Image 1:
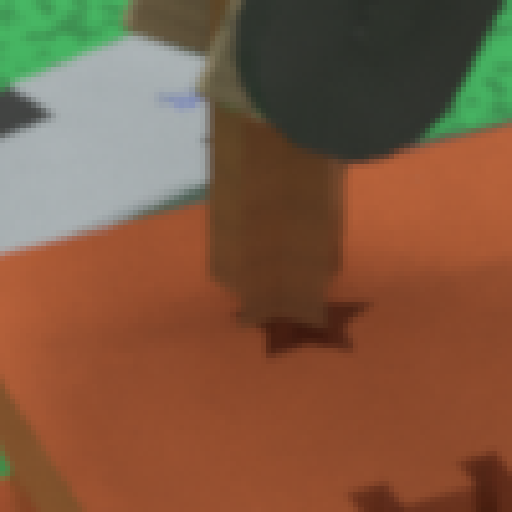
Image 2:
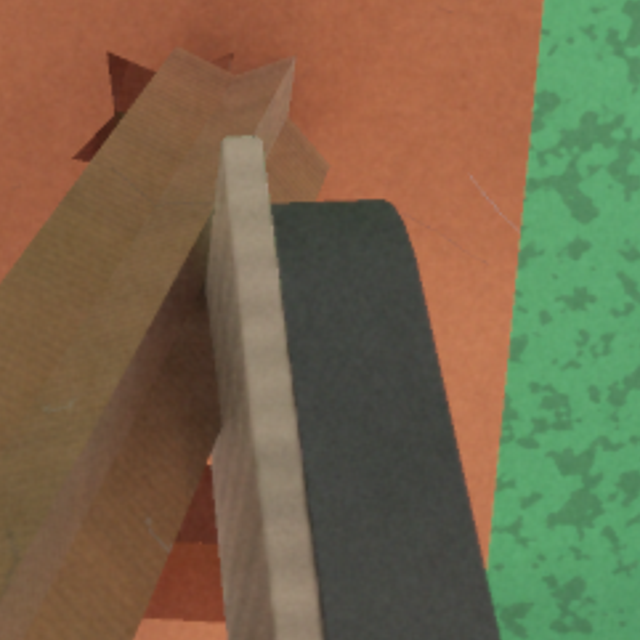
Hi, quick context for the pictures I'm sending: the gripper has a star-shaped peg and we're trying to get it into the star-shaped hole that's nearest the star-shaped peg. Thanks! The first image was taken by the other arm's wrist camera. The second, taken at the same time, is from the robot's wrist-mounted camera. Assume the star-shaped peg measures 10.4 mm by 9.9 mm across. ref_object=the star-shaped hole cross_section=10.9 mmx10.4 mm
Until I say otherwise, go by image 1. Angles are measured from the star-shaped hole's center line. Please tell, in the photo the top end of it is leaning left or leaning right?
right
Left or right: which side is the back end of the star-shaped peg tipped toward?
Right
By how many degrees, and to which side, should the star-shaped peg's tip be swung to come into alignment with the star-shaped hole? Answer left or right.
3 degrees, right
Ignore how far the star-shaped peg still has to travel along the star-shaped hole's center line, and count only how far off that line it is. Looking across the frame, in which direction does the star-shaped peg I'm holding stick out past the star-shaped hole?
To the left.
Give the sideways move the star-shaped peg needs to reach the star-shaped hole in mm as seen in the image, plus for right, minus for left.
+2.0 mm
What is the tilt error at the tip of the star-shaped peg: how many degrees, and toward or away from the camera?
10° away from the camera
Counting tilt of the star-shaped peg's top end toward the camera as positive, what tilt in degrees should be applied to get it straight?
-10°
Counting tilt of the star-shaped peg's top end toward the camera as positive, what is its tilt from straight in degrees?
10°
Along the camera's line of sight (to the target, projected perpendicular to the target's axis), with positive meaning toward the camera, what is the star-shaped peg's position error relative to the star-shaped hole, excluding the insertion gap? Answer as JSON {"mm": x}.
{"mm": -3.1}
